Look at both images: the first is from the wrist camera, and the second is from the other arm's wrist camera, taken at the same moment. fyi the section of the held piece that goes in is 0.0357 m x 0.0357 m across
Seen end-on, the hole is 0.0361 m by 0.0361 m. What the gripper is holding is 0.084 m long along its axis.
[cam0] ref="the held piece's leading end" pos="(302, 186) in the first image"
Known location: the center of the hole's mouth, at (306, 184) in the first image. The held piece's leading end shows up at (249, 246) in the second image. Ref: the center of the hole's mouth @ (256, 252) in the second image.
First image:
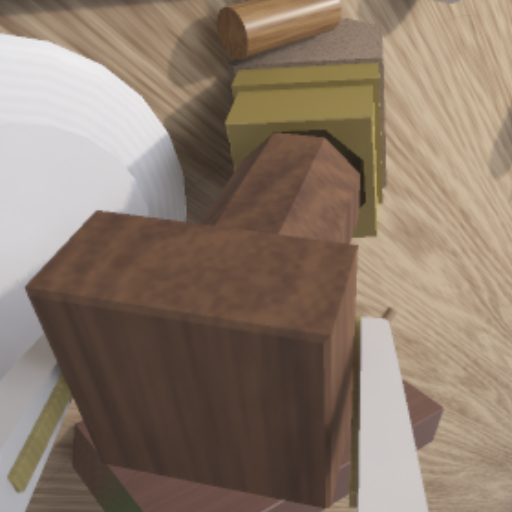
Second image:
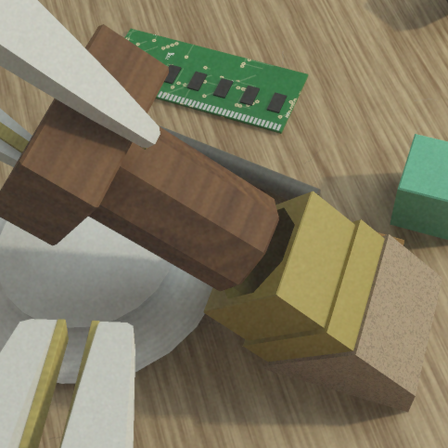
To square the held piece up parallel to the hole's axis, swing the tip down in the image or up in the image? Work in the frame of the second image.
down
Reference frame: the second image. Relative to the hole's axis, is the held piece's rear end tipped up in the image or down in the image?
down
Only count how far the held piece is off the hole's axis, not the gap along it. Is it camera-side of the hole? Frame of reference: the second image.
No.
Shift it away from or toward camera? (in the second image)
Toward
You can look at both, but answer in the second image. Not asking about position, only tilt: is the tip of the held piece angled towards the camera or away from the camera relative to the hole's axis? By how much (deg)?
8 degrees towards
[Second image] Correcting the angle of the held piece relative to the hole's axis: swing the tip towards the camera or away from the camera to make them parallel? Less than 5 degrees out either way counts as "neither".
away
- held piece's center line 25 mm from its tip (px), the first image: (279, 235)
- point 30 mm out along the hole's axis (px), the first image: (296, 243)
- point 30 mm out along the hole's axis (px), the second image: (192, 207)
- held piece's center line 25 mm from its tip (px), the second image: (191, 211)
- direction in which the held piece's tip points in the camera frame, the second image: [0.82, 0.49, 0.29]
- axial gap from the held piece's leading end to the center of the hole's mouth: 3 mm
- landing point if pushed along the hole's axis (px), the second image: (255, 250)
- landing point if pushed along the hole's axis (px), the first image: (303, 181)
